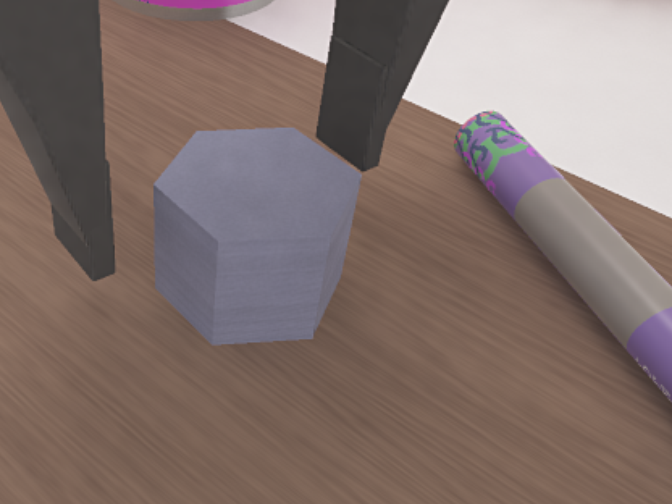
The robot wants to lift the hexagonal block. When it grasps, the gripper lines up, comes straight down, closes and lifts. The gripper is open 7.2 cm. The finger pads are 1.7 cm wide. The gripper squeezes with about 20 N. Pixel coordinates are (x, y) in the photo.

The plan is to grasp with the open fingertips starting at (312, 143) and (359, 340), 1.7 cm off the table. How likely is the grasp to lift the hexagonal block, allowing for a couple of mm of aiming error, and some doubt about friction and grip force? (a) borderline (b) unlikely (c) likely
a
